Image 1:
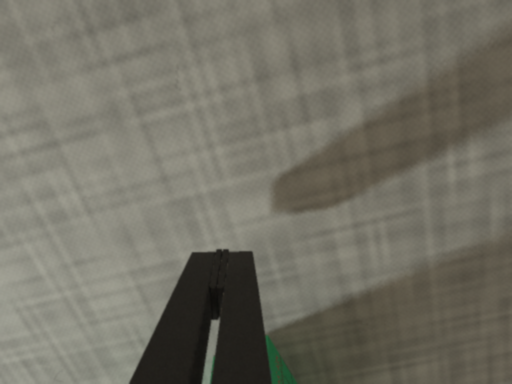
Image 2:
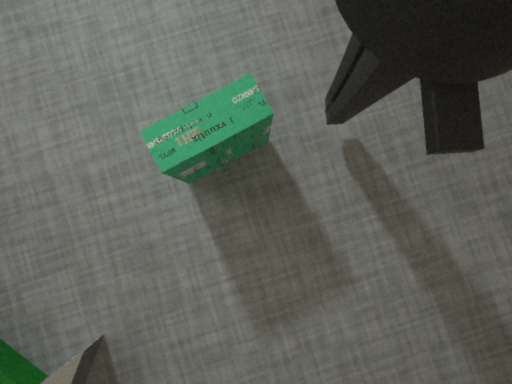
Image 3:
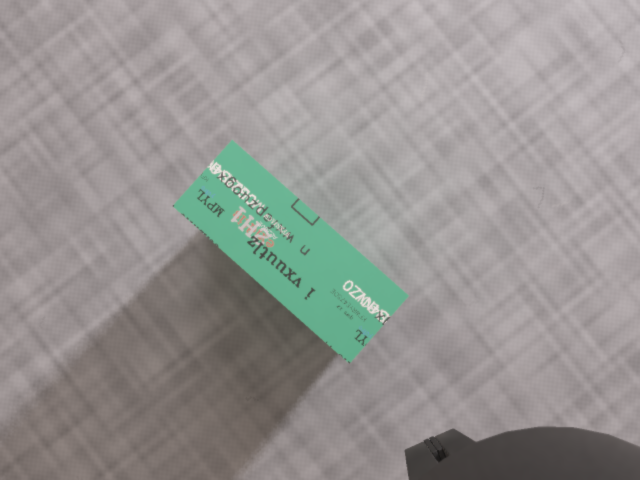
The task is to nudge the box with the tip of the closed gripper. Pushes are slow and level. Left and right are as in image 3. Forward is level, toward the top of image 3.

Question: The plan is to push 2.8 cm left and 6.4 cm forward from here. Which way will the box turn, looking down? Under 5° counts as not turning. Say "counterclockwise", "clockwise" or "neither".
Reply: counterclockwise
